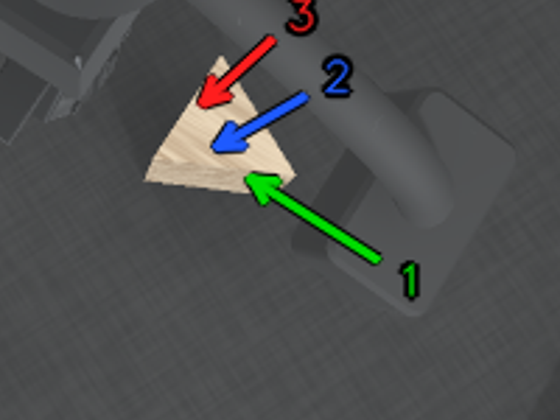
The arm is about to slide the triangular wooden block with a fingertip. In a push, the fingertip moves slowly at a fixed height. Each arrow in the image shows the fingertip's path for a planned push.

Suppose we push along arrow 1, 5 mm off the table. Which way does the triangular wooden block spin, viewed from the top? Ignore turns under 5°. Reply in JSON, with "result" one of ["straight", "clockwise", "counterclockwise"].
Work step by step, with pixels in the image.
The push goes from (376, 259) to (251, 179).
In the image, it goes mostly left.
The center of mass is at (215, 142). Projected to the push's height, it's at (209, 151).
The push's line passes through the center of mass.
Pushing left, through the center of mass, slides it with almost no turn.
Answer: {"result": "straight"}
